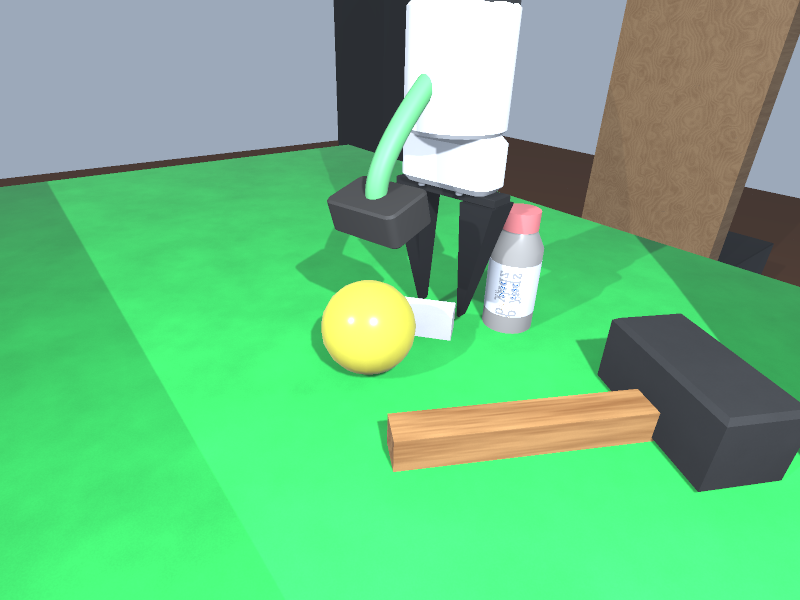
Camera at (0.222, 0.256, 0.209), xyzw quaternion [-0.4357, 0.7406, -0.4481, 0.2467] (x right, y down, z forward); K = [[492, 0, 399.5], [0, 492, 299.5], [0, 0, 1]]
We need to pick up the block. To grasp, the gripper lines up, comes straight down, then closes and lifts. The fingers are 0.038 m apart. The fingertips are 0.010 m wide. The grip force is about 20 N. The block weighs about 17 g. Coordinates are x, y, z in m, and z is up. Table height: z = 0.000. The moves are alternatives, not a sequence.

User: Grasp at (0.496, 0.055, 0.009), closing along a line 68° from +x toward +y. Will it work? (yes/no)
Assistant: no

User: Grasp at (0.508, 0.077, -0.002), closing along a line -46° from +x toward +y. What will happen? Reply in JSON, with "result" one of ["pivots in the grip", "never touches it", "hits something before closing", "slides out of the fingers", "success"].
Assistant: {"result": "hits something before closing"}

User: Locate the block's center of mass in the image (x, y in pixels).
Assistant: (427, 318)

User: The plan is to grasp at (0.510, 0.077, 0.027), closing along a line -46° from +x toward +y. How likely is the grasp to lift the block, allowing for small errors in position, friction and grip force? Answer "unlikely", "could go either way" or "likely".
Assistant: unlikely

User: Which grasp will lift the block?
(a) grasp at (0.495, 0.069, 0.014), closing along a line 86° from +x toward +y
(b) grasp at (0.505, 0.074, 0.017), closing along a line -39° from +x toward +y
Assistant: (b)

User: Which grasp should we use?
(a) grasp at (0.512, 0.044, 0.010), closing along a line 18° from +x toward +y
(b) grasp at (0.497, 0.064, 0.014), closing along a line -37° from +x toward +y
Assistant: (b)
